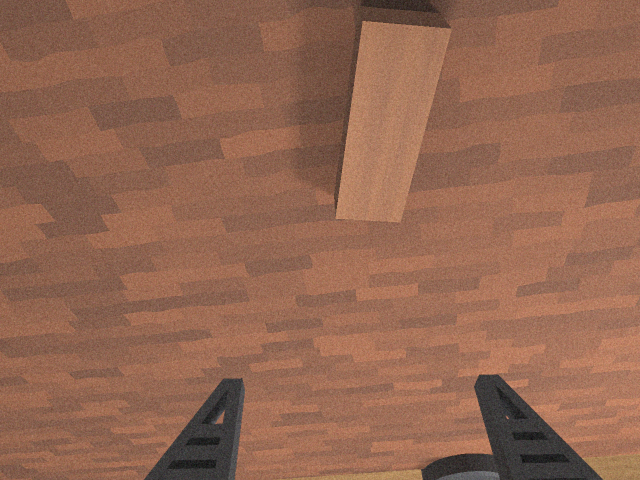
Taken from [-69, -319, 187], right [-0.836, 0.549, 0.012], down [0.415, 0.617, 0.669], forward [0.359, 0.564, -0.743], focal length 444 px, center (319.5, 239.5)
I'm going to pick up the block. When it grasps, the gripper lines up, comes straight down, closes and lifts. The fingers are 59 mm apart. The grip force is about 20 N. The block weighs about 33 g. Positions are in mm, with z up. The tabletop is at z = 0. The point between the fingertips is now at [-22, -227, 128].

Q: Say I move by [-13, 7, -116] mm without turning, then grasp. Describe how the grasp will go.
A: It's held firmly, and lifts cleanly.

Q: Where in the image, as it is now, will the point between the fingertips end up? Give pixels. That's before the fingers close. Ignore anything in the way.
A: [372, 145]

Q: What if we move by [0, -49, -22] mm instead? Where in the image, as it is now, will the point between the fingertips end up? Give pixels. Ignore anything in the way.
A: [246, 201]

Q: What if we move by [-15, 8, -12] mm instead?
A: [420, 337]

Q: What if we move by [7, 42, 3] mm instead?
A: [410, 457]

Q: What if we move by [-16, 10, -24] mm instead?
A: [418, 307]

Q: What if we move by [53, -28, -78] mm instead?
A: [192, 211]

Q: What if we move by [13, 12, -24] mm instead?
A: [337, 344]

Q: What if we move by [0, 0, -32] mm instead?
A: [351, 288]

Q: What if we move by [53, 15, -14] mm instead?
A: [242, 411]
